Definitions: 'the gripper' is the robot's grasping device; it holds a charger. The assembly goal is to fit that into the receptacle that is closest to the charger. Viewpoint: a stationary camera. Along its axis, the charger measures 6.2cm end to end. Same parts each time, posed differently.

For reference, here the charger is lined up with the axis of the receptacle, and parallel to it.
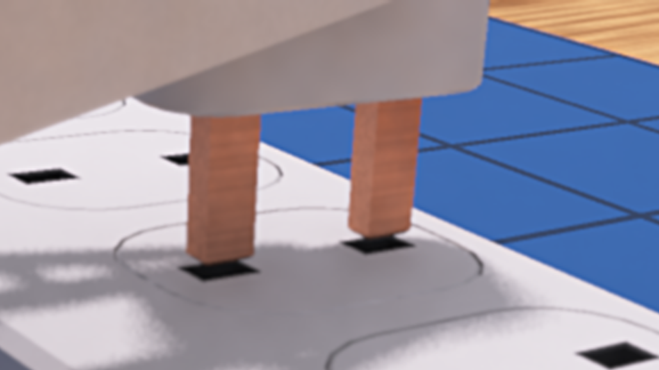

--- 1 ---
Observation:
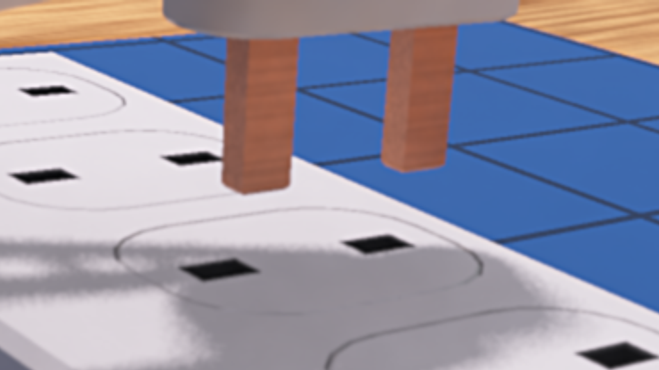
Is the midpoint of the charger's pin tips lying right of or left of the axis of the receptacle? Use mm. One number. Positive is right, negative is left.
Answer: 3.4
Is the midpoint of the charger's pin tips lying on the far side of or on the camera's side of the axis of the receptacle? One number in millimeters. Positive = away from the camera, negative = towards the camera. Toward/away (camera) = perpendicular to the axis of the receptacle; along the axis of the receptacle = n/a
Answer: -0.3
